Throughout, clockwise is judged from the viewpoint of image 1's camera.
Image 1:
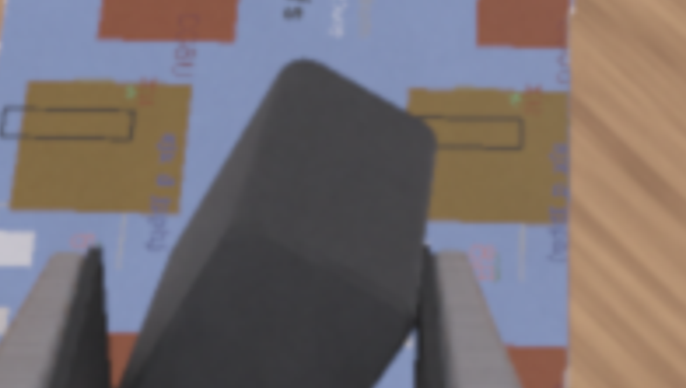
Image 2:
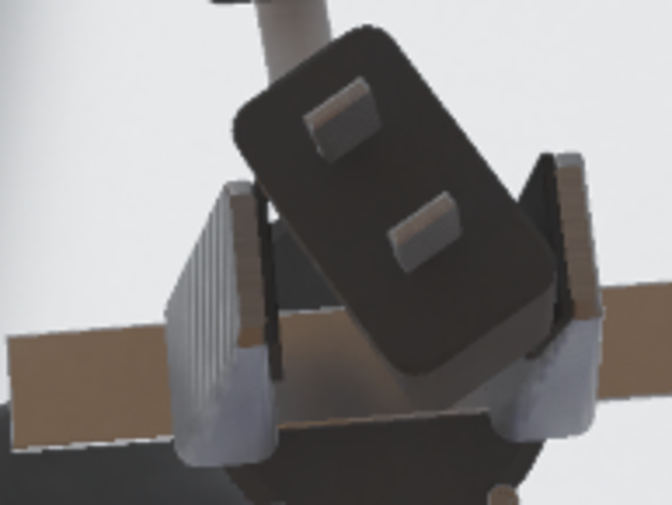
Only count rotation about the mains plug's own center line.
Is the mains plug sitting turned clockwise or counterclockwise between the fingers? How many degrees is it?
clockwise, 30°

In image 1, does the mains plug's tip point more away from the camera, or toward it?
away

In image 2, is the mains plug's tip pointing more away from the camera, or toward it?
toward
